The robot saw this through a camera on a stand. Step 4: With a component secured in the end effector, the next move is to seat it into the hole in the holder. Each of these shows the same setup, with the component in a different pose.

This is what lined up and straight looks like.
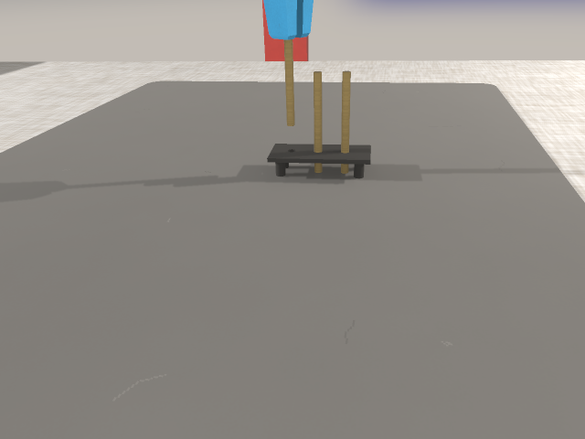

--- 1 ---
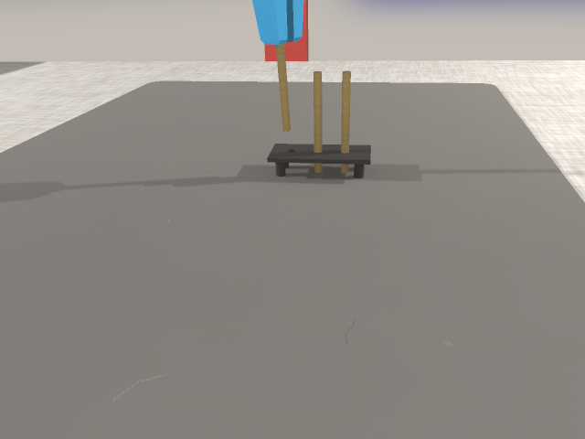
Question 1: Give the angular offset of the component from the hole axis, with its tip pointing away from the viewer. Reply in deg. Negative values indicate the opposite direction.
-1
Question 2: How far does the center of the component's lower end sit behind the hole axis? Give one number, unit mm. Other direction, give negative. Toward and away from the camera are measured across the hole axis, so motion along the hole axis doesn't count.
-2
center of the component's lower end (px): [286, 130]
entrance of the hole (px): [291, 150]
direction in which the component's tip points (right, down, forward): [0.08, 0.90, 0.43]
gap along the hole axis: 11 mm

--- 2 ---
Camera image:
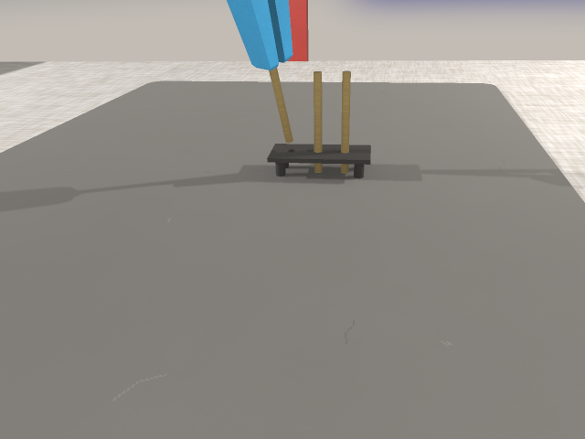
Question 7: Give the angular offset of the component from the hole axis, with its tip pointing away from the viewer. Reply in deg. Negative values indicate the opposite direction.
12
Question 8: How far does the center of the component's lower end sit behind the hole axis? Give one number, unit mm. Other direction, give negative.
1
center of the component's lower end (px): [289, 141]
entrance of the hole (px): [291, 150]
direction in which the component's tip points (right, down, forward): [0.20, 0.76, 0.62]
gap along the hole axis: 5 mm

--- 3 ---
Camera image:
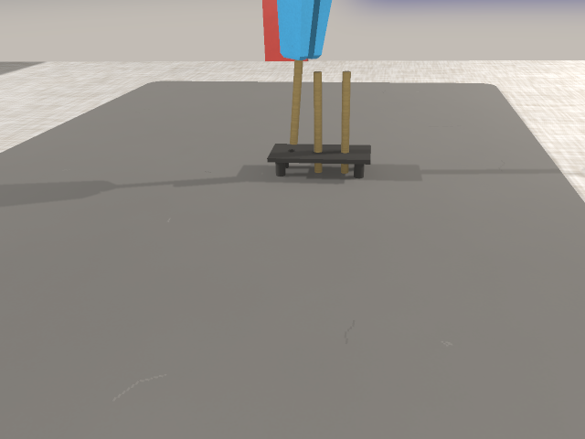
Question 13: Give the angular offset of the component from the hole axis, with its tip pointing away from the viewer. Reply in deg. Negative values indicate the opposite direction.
-1
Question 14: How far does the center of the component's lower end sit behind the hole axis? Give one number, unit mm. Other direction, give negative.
-3
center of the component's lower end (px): [293, 143]
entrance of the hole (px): [291, 150]
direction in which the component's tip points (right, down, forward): [-0.05, 0.90, 0.43]
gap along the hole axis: 5 mm

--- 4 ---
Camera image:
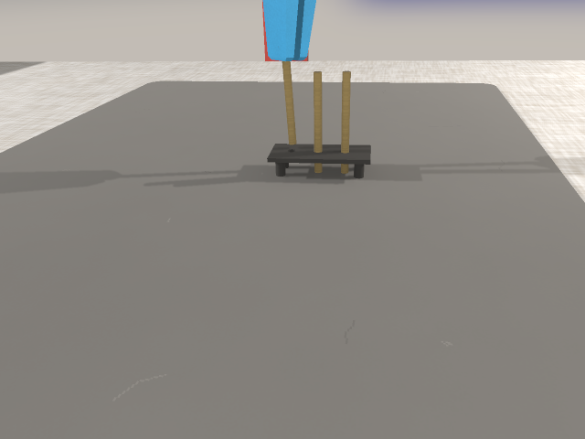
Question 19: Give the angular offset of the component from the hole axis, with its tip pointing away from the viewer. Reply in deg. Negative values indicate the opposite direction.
-7
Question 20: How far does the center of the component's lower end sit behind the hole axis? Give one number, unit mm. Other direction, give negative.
4
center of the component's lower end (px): [292, 144]
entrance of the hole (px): [291, 150]
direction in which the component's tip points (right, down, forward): [0.08, 0.94, 0.33]
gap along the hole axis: 2 mm

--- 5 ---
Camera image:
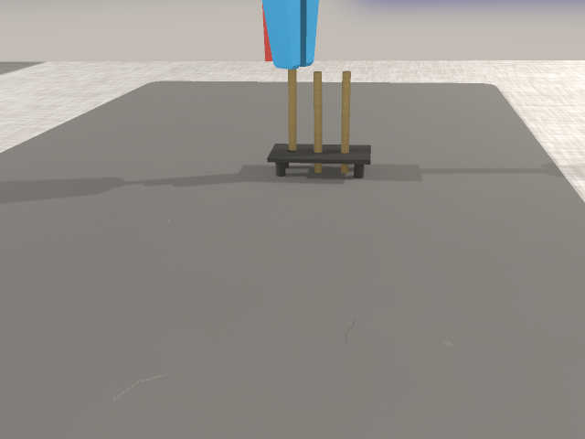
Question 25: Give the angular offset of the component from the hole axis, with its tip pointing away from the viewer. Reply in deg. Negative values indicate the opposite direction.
2
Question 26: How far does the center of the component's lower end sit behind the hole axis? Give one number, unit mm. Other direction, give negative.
1
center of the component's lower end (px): [292, 149]
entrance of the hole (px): [291, 150]
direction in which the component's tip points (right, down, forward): [0.01, 0.88, 0.47]
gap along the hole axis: 0 mm

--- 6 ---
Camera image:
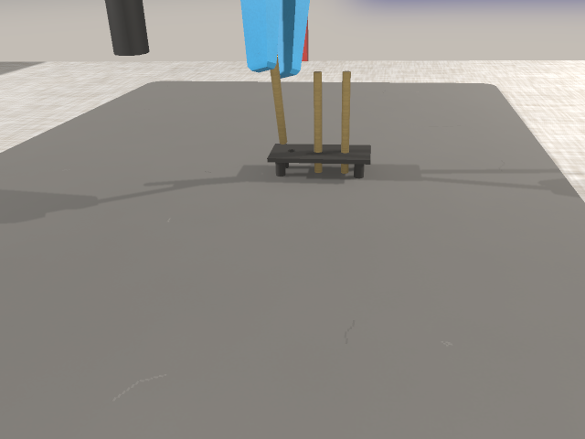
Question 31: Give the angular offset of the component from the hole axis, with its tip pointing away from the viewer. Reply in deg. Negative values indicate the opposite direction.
26
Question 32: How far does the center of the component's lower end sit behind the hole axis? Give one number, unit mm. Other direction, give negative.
-4
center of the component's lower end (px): [283, 141]
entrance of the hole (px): [291, 150]
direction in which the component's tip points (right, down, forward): [0.08, 0.60, 0.80]
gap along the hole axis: 6 mm

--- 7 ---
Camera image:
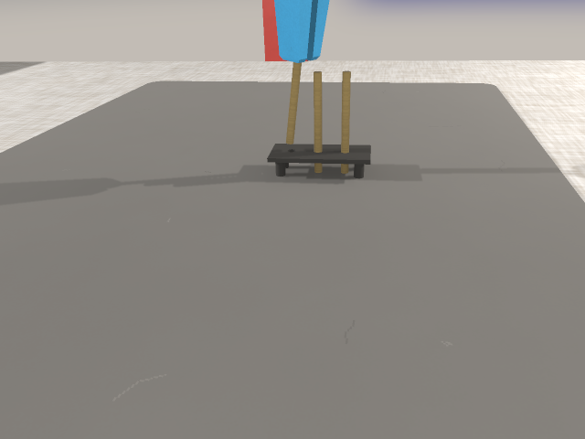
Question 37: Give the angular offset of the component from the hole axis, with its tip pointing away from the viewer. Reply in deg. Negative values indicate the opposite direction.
1
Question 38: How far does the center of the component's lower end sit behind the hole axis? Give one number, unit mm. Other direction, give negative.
1
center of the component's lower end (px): [289, 143]
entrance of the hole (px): [291, 150]
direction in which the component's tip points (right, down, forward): [-0.09, 0.88, 0.47]
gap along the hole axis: 4 mm
